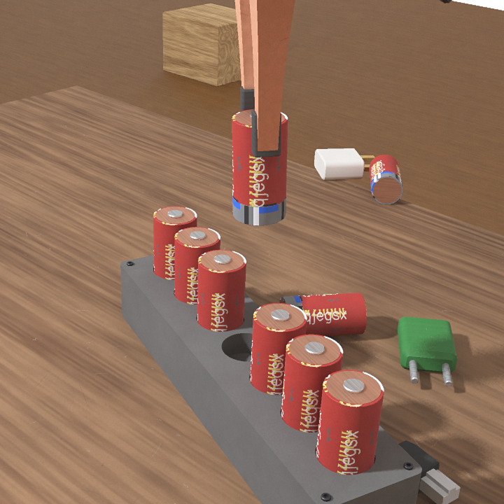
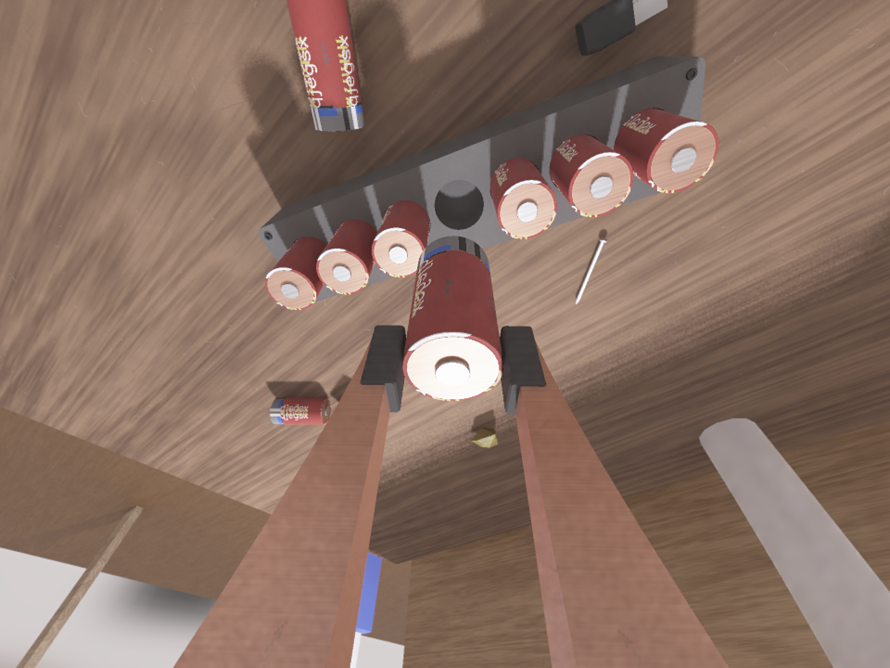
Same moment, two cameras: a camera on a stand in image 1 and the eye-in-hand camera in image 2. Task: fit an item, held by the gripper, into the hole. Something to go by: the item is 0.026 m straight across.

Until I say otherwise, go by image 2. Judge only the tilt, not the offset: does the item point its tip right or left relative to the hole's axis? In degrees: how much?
0°
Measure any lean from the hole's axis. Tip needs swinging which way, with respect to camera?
Away from the camera.
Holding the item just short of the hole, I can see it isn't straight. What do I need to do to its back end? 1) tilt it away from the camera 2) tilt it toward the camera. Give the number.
2
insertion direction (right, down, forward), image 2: [0.02, -0.63, 0.77]
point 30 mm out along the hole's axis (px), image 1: [249, 298]
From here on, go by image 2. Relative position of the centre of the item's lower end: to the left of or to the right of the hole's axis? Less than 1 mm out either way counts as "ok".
left
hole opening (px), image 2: [459, 206]
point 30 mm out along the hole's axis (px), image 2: [459, 227]
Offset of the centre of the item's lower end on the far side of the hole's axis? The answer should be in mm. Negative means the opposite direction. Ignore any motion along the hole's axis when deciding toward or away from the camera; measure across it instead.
-3.6
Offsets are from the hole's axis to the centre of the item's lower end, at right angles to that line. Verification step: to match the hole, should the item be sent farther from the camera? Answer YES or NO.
YES
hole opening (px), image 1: [246, 346]
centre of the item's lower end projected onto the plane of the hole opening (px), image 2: [453, 199]
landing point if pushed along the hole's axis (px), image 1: [252, 343]
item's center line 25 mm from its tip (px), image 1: [259, 167]
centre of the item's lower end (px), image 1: [259, 214]
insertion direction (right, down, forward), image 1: [-0.04, 0.88, 0.47]
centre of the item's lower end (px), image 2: [453, 268]
